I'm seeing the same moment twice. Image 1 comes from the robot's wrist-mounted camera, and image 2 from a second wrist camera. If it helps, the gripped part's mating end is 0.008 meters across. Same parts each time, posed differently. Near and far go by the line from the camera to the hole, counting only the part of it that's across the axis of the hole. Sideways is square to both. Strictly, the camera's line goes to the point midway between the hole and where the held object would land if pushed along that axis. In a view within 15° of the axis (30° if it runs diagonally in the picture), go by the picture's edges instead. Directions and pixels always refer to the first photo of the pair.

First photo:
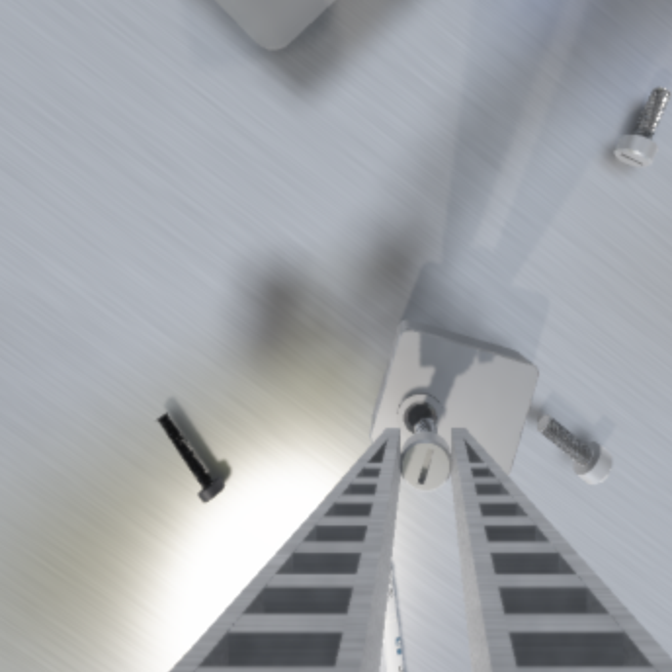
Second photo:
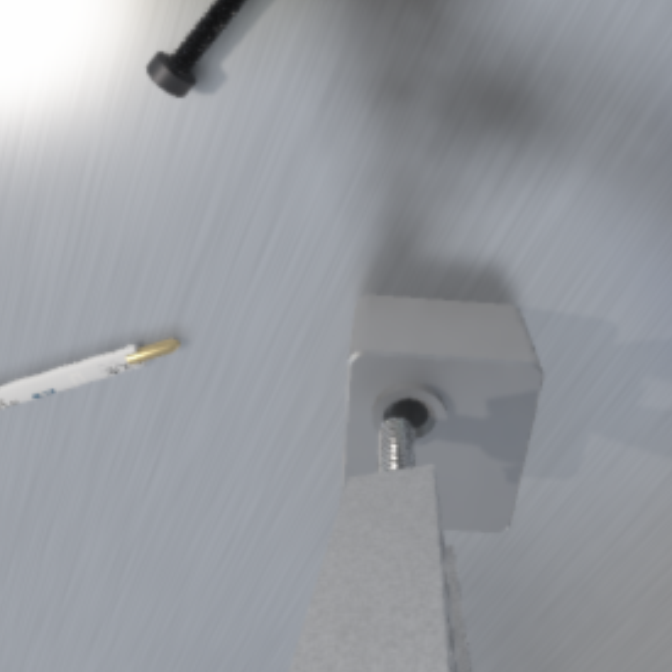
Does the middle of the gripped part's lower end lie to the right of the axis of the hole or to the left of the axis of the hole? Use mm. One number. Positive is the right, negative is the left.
1.3
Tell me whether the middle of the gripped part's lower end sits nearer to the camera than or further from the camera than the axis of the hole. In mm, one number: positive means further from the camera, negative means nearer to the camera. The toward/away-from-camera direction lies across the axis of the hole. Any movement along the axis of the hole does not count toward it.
3.6
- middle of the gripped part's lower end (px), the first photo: x=425, y=428

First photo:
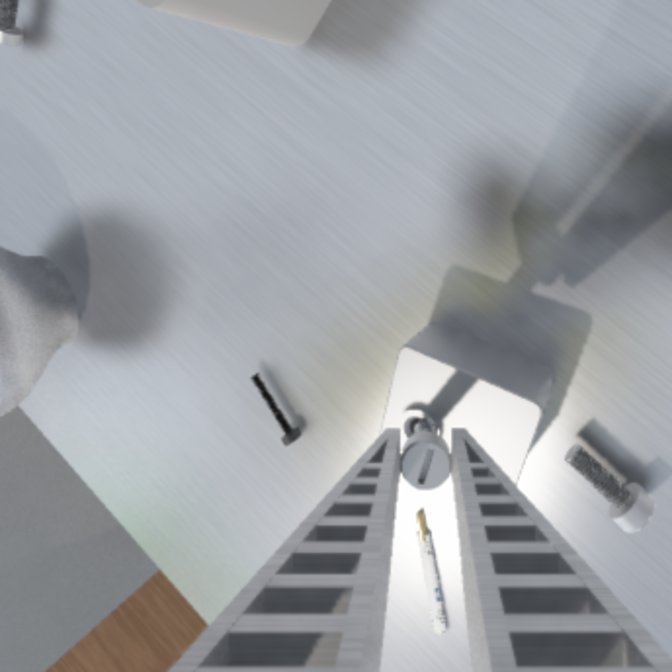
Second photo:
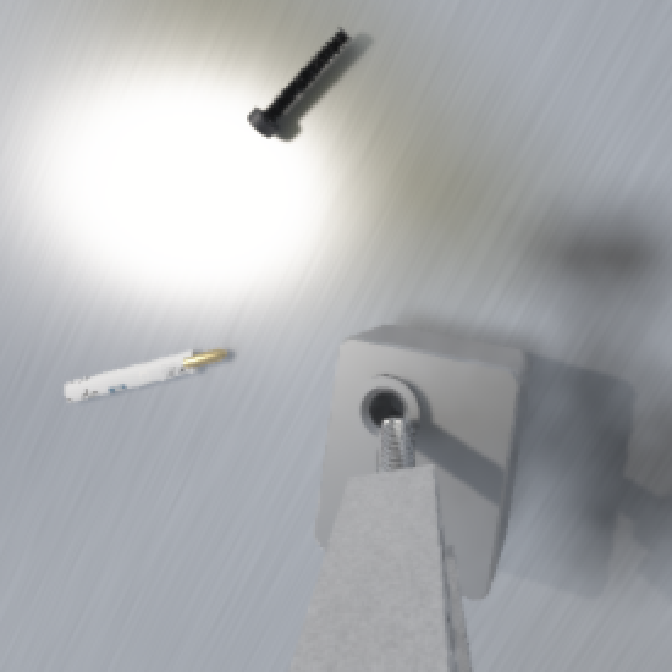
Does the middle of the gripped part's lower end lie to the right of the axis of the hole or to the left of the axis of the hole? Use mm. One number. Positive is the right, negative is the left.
1.5
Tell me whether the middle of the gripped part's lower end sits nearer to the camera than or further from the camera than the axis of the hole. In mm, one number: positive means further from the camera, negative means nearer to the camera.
-4.7
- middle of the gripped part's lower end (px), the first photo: x=425, y=428

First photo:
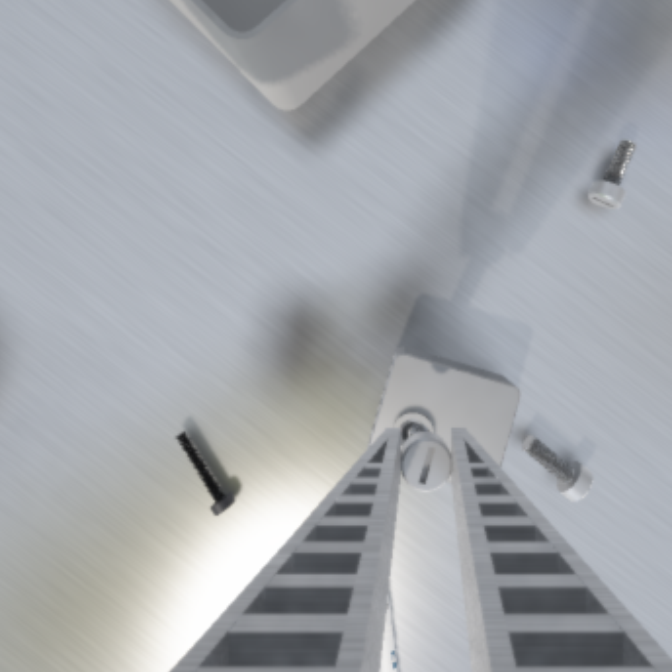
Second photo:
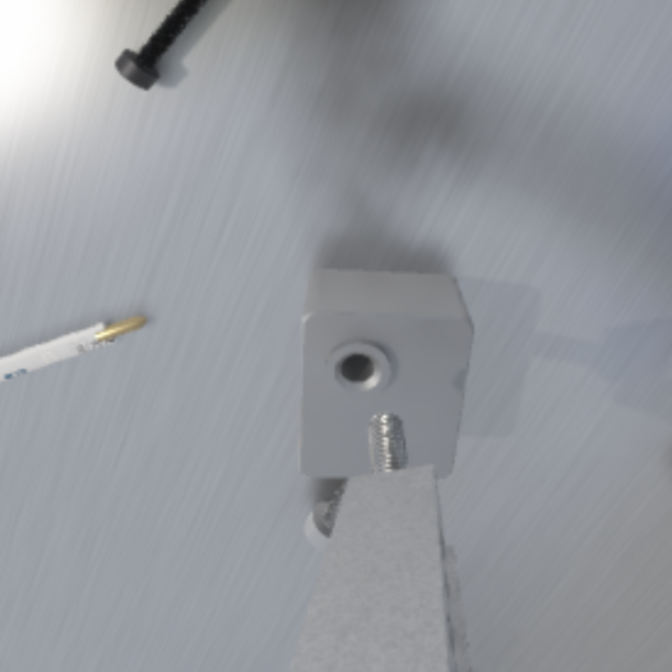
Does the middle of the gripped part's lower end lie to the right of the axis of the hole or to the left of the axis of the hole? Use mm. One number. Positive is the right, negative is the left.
2.3
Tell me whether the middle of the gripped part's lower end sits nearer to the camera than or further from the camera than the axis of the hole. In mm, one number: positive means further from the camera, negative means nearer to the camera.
-5.5
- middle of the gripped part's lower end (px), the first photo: x=418, y=434

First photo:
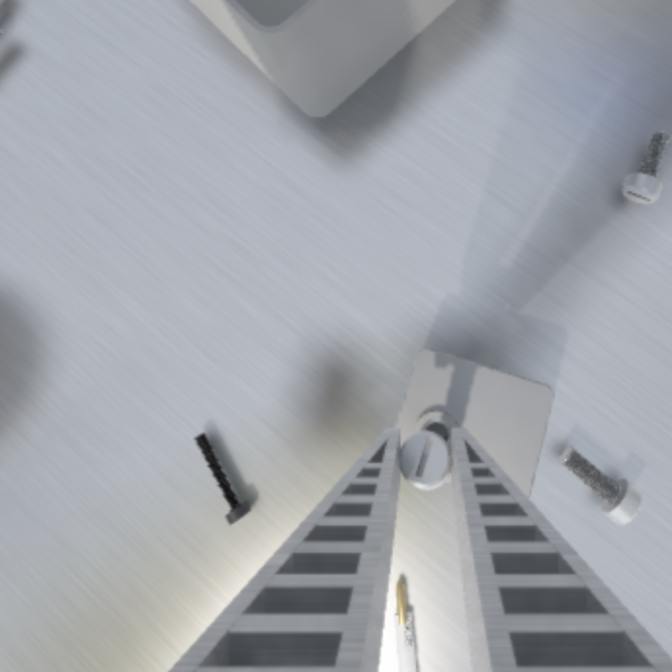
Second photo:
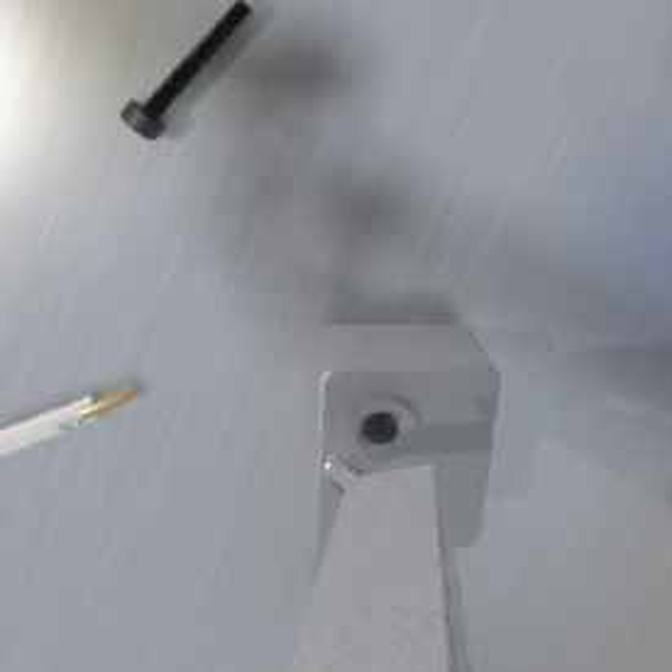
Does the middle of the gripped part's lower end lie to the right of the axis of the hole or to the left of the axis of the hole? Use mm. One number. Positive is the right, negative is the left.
-0.1
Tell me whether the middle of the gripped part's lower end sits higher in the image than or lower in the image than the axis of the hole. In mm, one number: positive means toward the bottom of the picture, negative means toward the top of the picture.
10.5
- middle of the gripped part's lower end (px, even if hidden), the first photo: x=435, y=472

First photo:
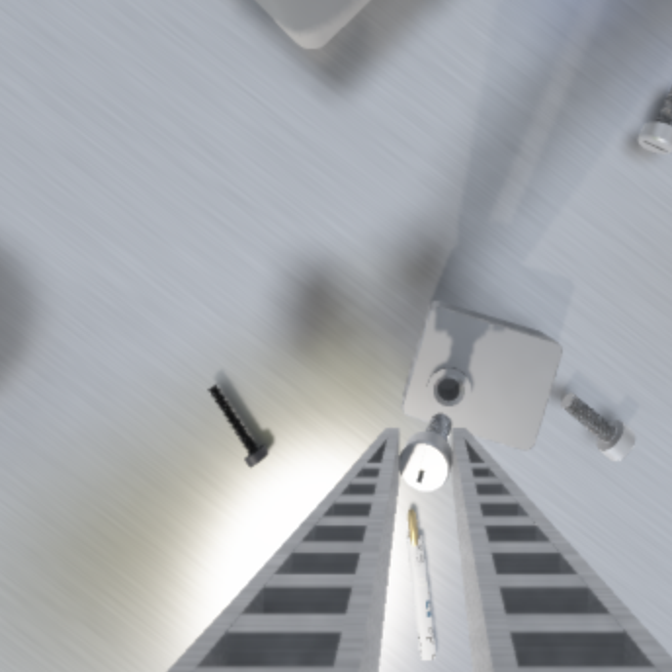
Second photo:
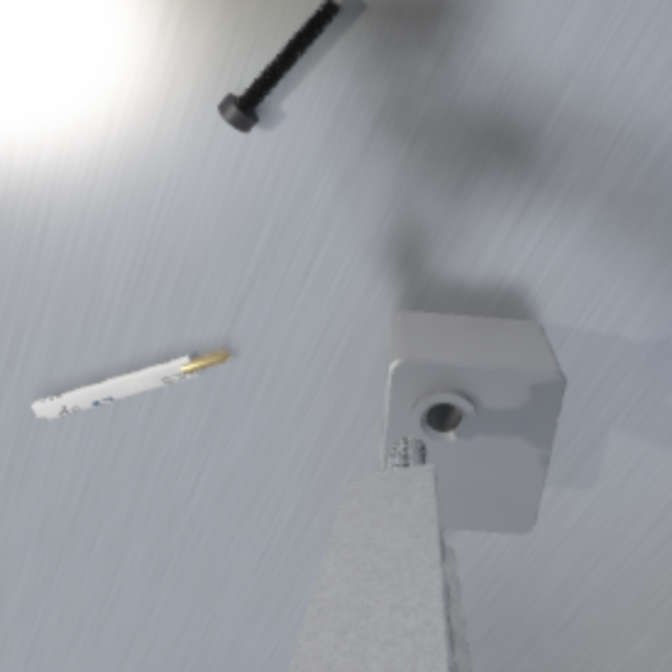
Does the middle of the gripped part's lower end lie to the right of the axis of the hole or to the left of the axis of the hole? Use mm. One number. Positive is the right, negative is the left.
-4.3
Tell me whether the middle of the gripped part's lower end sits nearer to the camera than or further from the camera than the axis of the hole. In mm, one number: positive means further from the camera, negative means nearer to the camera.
7.5
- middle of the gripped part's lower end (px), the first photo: x=441, y=423

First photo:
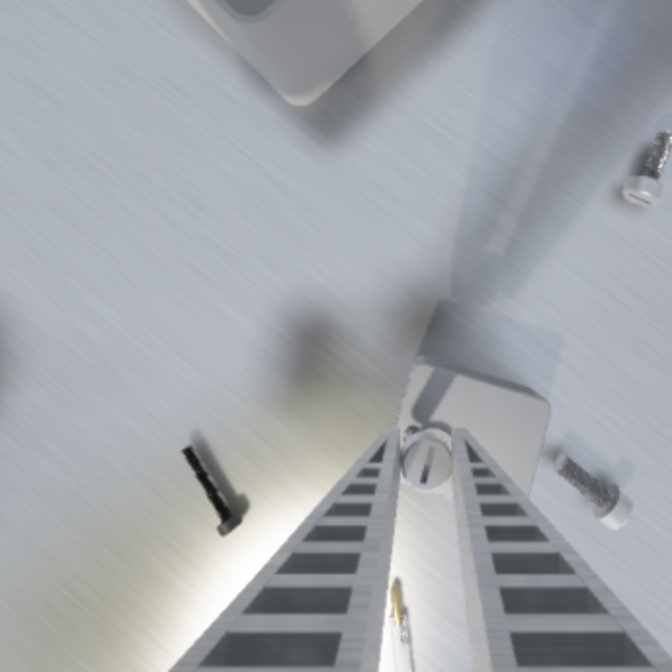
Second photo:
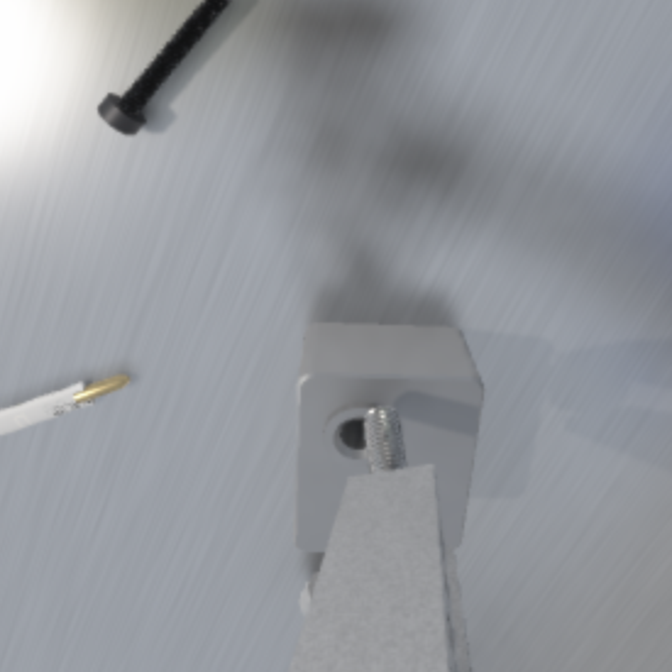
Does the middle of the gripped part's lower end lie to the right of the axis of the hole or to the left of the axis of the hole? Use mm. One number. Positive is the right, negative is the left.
-7.1
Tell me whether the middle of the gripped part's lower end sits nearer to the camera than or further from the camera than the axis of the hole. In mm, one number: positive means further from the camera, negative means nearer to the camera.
-6.7
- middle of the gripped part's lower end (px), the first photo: x=413, y=436
